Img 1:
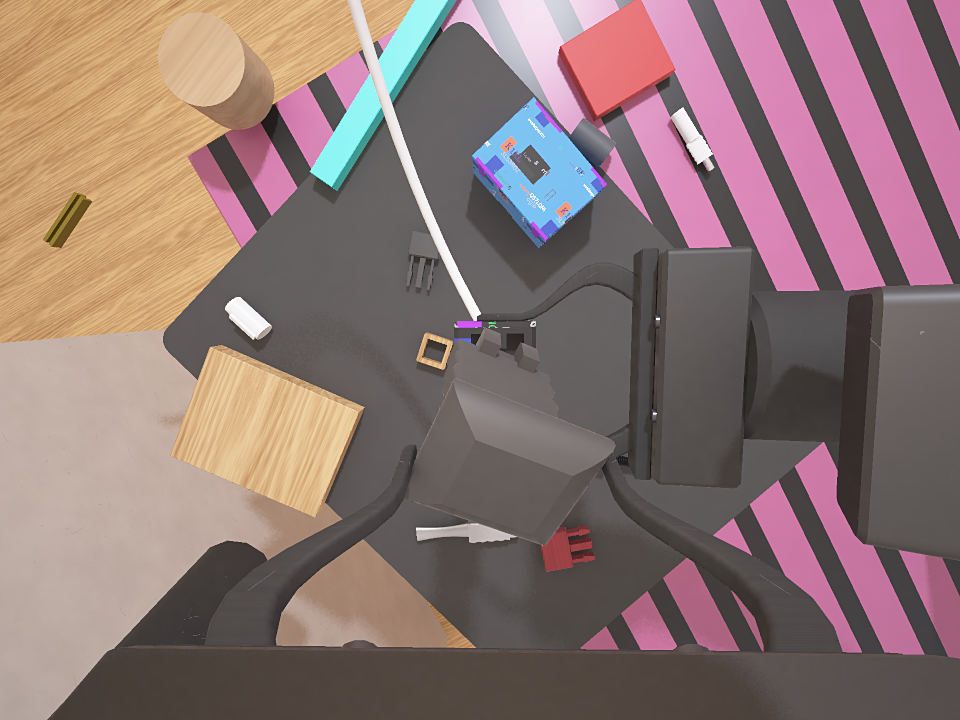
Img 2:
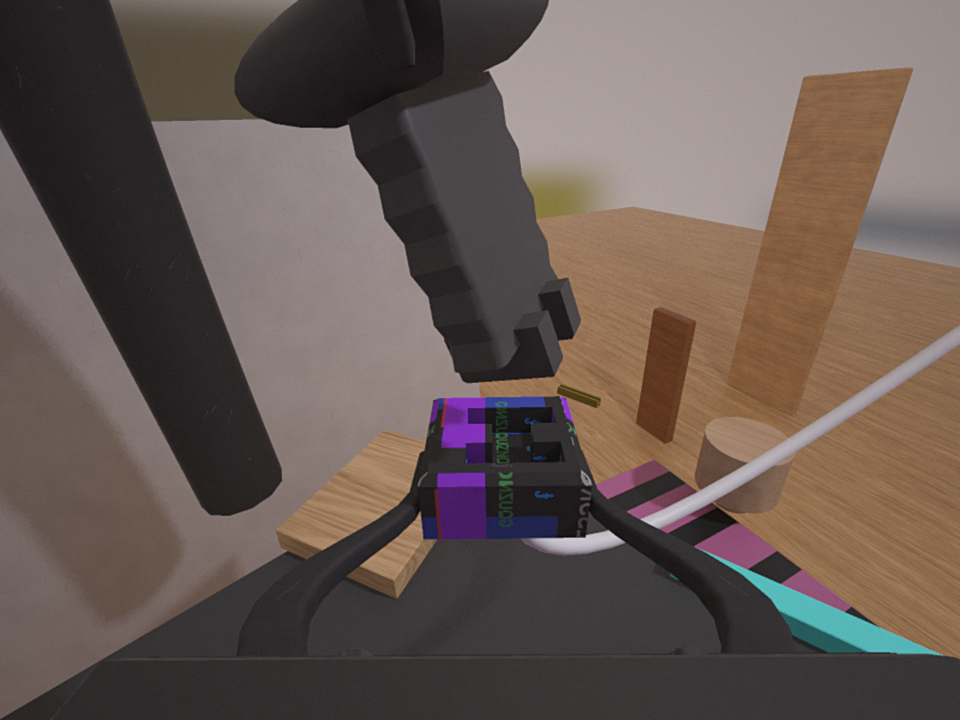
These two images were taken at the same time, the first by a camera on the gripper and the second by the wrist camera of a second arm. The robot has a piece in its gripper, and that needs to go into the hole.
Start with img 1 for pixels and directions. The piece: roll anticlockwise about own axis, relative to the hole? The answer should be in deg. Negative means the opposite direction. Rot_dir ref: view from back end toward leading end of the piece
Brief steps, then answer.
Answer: Across its leading end, its midline runs from (474, 350) to (522, 370)
Matched to the hole, that would run from (471, 360) to (525, 360)
So it's rolled about 25° clockwise
Final answer: -25
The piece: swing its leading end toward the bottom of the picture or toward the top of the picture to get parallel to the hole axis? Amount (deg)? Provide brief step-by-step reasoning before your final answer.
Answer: Leading end at (498, 360)
50 mm back along its center line: (503, 451)
If it were straight, that would be at (502, 386)
The difference has a component of 67.7 px toward the bottom of the picture
At about 4.05 px/mm, that's 67.7 / 4.05 = 16.7 mm
Its back end leans asin(16.7 / 50) = 20° that way, so its leading end points toward the top of the picture
Final answer: 20° down
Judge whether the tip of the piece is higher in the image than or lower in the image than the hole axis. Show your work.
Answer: Leading end at (498, 360), hole at (497, 360)
Gap along the axis ≈ 19.3 mm
Pushed straight in, it lands at (497, 354)
Its miss has a component of 5.9 px toward the top of the picture
Scale that way ≈ 2.59 px/mm
Offset = 5.9 / 2.59 = 2.3 mm
Final answer: higher
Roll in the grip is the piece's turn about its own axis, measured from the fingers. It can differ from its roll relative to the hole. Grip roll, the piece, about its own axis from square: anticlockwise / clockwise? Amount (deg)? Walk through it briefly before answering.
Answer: Across its leading end, its midline runs from (474, 350) to (522, 370)
Square in the fingers, that would run from (471, 360) to (525, 360)
So it's rolled about 25° clockwise
Final answer: 25° clockwise
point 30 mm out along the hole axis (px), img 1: (499, 371)
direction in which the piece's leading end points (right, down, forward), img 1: [0.01, -0.45, 0.89]
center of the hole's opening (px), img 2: (512, 432)
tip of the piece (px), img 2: (524, 353)
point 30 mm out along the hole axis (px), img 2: (513, 303)
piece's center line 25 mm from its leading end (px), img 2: (480, 236)
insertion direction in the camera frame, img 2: [0.02, 0.89, 0.46]
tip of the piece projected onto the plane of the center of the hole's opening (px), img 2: (522, 432)
